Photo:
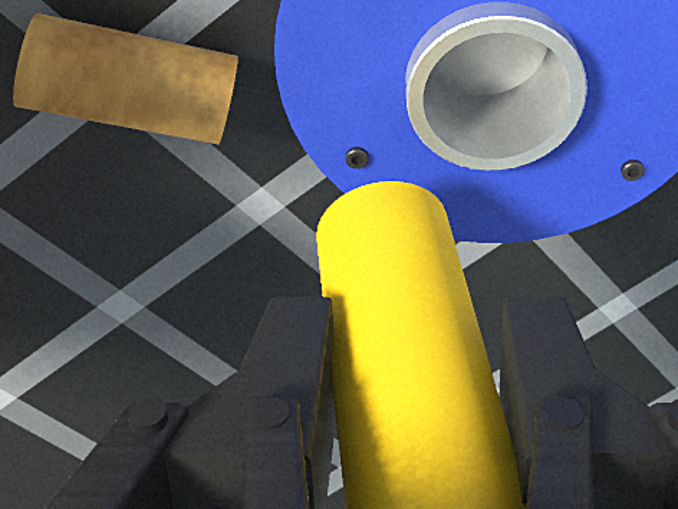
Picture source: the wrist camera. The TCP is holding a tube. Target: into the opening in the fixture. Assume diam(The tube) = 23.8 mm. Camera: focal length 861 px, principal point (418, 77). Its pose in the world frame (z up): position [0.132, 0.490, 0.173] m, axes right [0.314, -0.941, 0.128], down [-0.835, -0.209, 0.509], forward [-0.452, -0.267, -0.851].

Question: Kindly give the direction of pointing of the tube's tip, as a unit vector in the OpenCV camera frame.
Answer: [-0.17, -0.56, 0.81]

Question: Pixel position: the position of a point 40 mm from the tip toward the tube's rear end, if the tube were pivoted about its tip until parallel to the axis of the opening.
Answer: (383, 419)

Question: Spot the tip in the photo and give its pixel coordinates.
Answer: (382, 231)

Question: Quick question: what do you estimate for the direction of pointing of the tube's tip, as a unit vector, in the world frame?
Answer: [0.05, 0.06, -1.00]

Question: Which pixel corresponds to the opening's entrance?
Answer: (497, 98)

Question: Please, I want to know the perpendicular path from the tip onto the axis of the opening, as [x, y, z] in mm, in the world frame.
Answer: [27.4, -12.7, 1.7]

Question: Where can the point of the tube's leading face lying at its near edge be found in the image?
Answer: (375, 182)

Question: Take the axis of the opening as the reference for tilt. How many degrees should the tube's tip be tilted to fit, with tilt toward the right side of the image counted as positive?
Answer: 7°

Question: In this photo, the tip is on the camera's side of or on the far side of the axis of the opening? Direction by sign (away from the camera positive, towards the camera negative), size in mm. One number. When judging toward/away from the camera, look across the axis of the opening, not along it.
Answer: 19.9

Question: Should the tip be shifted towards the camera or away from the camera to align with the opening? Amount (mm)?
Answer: towards, 19.9 mm

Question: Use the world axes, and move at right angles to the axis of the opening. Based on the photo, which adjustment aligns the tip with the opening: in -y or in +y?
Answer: -y

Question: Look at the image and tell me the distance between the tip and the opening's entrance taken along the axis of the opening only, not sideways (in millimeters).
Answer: 9.3 mm

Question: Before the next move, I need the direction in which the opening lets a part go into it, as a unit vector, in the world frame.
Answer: [0.02, -0.09, -1.00]

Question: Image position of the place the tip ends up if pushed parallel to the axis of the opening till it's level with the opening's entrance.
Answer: (382, 199)

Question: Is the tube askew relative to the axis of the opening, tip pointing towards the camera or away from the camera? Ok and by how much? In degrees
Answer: towards, 5 deg

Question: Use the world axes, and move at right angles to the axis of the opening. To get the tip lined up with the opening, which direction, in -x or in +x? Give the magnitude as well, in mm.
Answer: +x, 27.4 mm

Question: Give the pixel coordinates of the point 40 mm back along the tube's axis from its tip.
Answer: (421, 429)

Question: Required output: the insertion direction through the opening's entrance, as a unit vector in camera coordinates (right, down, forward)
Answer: [-0.04, -0.51, 0.86]
